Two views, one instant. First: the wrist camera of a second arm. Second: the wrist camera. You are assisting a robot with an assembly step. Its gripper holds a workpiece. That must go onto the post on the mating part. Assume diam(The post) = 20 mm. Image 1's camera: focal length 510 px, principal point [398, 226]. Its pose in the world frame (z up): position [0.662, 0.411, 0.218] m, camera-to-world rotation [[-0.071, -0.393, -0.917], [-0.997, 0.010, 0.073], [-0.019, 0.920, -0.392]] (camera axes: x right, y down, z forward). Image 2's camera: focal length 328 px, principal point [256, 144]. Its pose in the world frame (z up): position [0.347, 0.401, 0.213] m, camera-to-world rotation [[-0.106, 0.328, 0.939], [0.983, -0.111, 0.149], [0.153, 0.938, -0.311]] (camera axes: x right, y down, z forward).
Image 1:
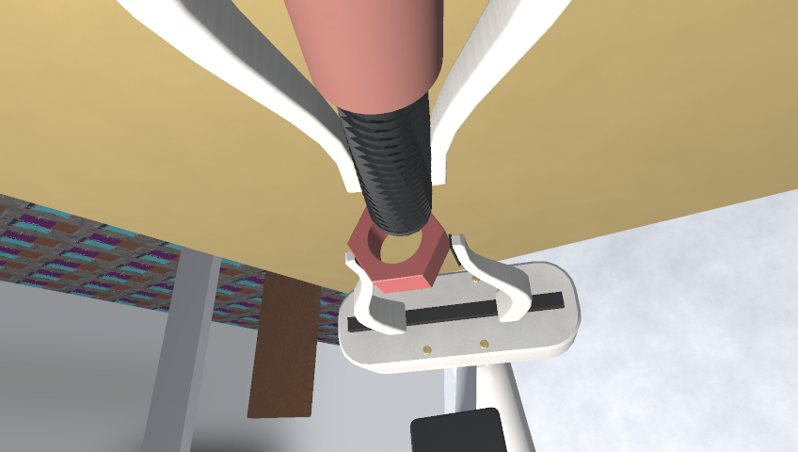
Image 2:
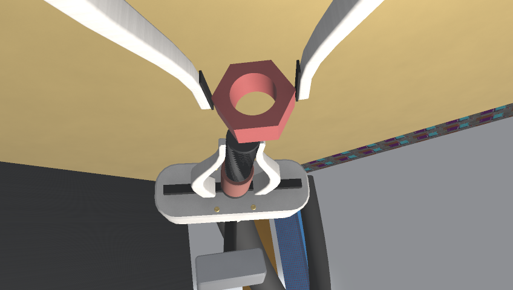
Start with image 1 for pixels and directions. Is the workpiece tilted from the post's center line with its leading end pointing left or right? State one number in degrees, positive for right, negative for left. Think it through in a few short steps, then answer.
Leading end at [394, 236]
10 mm back along its center line: [401, 245]
If it were straight, that would be at [396, 246]
The difference has a component of 4.6 px right
At about 2.61 px/mm, that's 4.6 / 2.61 = 1.8 mm
Its tail end leans asin(1.8 / 10) = 10° that way, so its leading end points left
=> -10
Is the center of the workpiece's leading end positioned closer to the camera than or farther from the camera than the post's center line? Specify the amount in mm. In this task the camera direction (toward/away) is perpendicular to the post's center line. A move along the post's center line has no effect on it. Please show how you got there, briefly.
Image 1: leading end at [394, 236], post at [400, 208]
Image 2: leading end at [256, 110], post at [243, 136]
Let g be the gap along the axis, d the offset away from image 1's camera, and s the offset to the right in image 1
s ≈ -3.9 mm
In image 1 it looks 9.9 mm out along the axis: 0.42 g - 0.91 d - 0.03 s = 9.9
In image 2 it looks 13.5 mm out along the axis: 0.37 g + 0.92 d - 0.1 s = 13.5
Solving: g = 28.9 mm, d = 2.6 mm
=> 2.6 mm farther
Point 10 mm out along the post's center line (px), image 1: [402, 220]
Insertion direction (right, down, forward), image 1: [-0.07, -0.38, -0.92]
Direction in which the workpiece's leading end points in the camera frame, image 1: [-0.25, -0.36, -0.90]
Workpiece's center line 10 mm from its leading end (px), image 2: [254, 101]
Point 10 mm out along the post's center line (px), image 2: [244, 129]
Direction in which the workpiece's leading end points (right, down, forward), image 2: [0.07, 0.33, 0.94]
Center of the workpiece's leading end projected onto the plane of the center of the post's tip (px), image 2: [250, 133]
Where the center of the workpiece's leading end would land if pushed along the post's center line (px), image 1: [386, 203]
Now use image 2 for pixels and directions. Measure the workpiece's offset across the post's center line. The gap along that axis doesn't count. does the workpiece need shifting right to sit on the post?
no
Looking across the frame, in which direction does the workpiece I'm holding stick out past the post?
To the right.
